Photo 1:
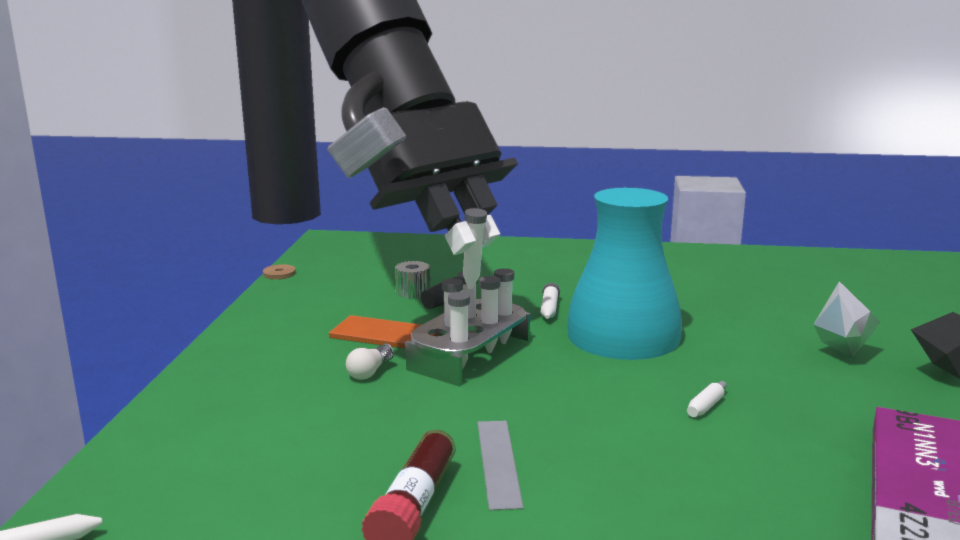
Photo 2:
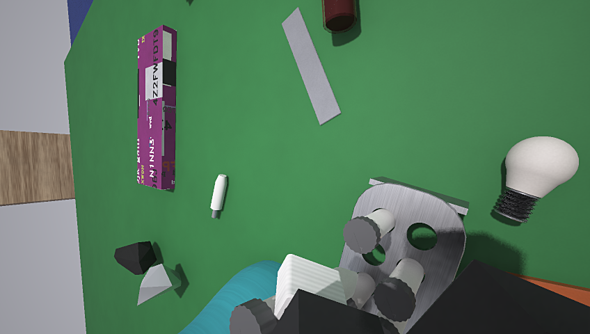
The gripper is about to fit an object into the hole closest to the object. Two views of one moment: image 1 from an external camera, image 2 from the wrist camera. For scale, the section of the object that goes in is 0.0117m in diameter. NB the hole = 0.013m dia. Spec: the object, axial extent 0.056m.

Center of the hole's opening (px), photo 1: [474, 329]
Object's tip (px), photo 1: [470, 288]
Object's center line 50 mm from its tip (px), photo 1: [475, 220]
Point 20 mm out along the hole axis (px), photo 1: [474, 302]
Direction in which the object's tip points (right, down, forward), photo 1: [-0.07, 0.90, 0.44]
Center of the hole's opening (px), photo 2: [373, 253]
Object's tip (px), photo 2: [355, 275]
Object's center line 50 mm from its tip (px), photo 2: [262, 326]
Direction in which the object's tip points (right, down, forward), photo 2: [0.68, 0.05, 0.73]
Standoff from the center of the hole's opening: 30.5 mm
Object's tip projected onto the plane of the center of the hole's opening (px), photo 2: [378, 252]
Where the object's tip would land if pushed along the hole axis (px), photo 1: [470, 329]
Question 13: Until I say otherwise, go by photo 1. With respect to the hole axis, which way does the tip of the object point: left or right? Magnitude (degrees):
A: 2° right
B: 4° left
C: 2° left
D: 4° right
B
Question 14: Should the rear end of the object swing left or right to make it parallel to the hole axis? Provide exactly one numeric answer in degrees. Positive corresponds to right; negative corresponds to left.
-4
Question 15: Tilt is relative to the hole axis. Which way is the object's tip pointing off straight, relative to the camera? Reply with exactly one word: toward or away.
away
